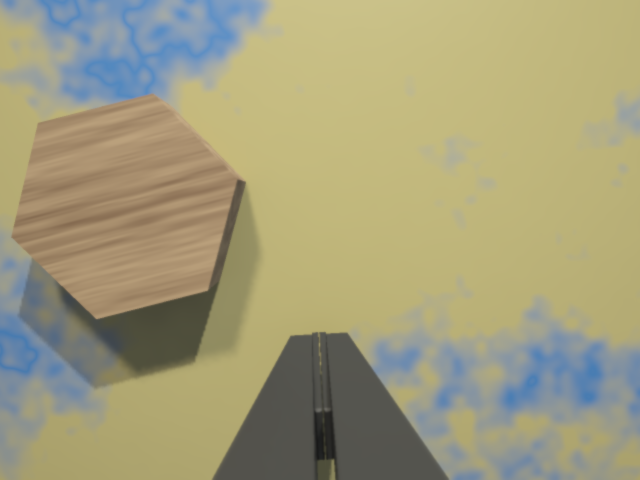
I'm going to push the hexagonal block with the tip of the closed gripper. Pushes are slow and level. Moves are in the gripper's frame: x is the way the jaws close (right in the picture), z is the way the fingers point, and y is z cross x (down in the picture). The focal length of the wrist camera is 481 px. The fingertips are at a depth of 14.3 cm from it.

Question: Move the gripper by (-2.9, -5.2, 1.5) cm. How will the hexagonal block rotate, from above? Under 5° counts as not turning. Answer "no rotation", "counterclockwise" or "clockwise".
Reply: counterclockwise

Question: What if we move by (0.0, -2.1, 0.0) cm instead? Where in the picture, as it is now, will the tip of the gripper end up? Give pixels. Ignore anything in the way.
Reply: (316, 290)

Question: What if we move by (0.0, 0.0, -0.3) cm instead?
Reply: (320, 360)

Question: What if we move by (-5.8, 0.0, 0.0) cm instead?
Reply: (125, 364)
